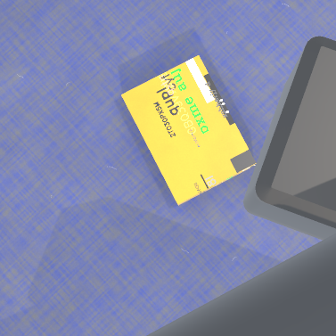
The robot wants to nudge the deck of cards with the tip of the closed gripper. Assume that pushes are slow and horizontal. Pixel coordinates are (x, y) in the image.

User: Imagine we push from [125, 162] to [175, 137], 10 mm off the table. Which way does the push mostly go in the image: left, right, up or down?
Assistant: right

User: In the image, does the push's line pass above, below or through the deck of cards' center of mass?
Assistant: Through it

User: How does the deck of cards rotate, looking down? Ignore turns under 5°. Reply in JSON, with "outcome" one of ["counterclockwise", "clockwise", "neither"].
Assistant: {"outcome": "neither"}
